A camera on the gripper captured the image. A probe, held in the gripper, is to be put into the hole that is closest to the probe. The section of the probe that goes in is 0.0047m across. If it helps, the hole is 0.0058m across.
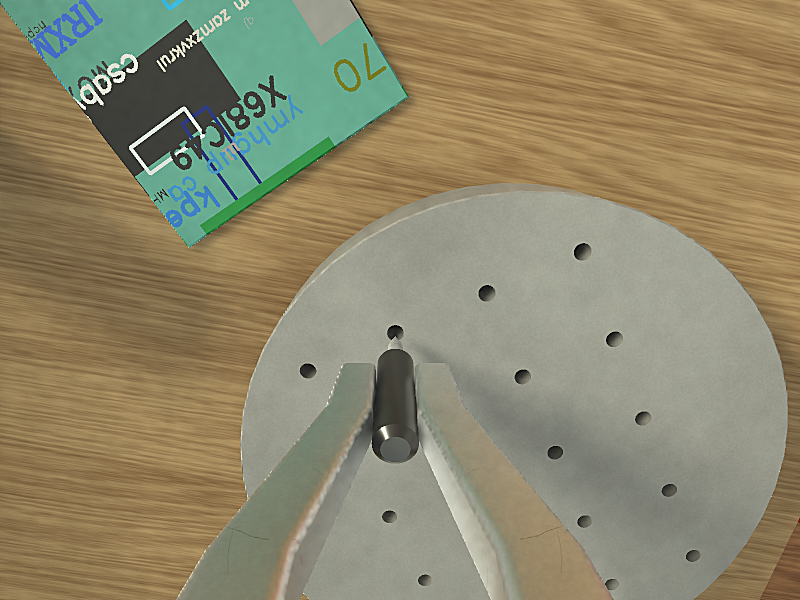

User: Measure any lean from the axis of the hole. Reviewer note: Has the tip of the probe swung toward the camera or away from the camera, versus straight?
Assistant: The tip has swung 3.6° toward the camera.

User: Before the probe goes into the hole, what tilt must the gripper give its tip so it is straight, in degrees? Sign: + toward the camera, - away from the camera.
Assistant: -3.6°
